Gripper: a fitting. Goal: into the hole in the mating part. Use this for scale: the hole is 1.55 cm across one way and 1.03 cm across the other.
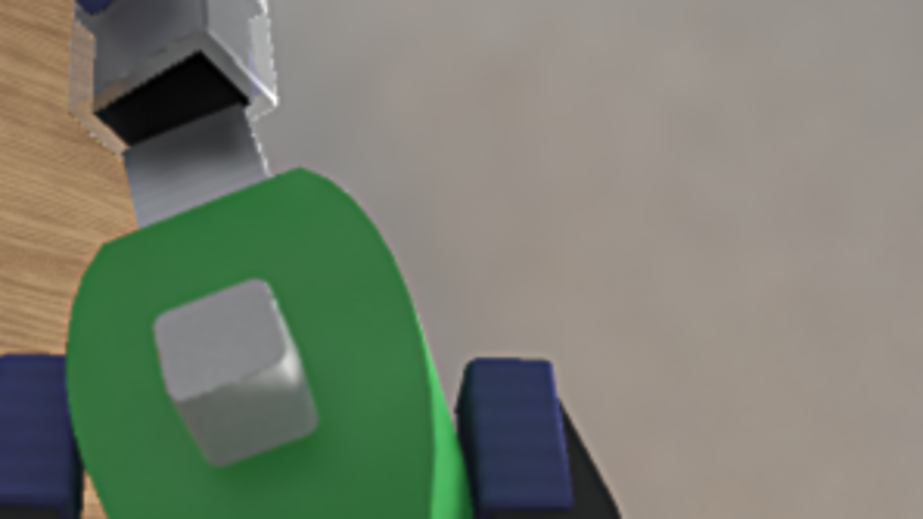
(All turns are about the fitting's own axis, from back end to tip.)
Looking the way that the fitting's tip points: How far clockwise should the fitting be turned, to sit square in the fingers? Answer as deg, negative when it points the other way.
19
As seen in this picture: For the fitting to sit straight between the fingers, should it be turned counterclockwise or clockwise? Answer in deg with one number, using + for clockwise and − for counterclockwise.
19
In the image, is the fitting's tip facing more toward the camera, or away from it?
away
